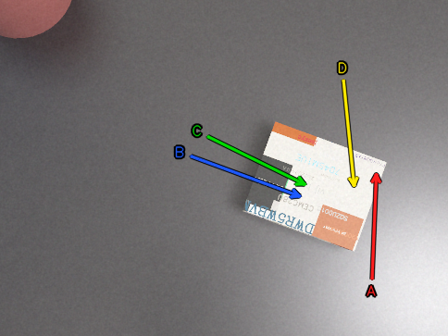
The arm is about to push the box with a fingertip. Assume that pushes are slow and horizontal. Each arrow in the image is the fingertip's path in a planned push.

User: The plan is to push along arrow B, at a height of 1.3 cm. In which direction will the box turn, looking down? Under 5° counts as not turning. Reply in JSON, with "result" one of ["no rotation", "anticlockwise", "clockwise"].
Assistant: {"result": "anticlockwise"}
